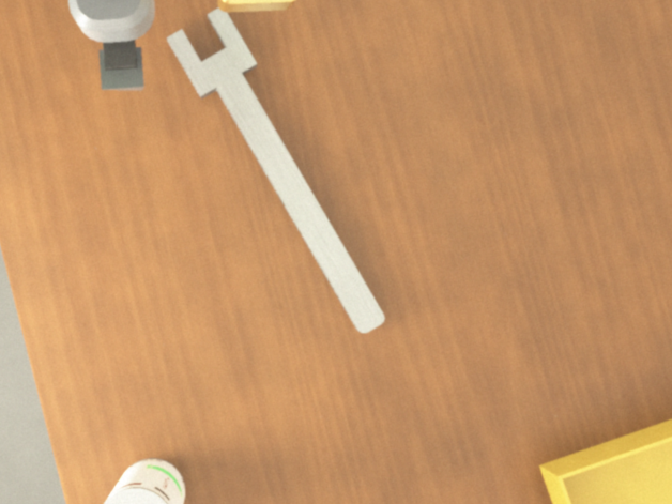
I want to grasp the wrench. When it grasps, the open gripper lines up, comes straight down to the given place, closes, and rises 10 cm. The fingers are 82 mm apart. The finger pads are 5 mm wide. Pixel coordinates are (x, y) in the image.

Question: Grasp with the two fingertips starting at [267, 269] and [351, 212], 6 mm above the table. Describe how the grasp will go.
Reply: It swings in the fingers, since they grip too far from its center of mass.
